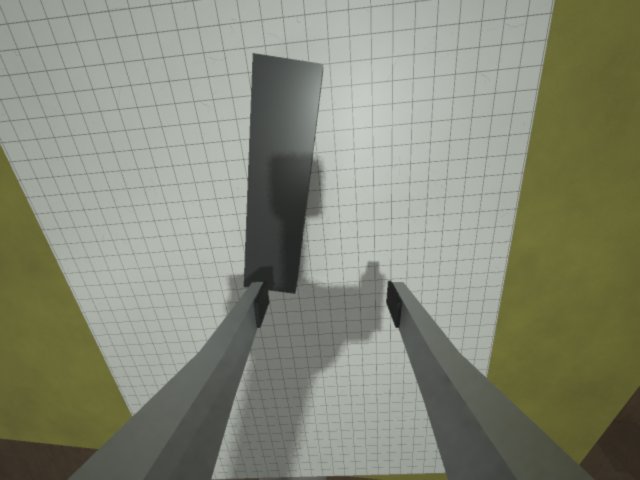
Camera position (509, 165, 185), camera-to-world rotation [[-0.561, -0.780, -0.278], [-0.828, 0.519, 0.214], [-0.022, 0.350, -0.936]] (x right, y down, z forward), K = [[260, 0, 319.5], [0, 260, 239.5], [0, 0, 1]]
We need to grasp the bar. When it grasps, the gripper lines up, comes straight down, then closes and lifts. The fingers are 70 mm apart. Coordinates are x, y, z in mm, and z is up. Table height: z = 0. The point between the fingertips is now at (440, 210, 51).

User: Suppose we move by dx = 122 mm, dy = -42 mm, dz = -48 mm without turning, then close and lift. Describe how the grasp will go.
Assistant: It's held firmly, and lifts cleanly.

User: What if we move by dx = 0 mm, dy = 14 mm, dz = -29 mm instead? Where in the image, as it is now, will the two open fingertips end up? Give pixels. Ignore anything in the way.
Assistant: (262, 278) and (360, 278)

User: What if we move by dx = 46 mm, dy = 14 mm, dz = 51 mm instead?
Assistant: (134, 292) and (320, 292)

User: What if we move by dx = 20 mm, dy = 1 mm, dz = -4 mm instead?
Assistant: (248, 264) and (366, 263)

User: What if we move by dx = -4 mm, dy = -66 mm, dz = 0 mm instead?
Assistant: (368, 239) and (498, 238)
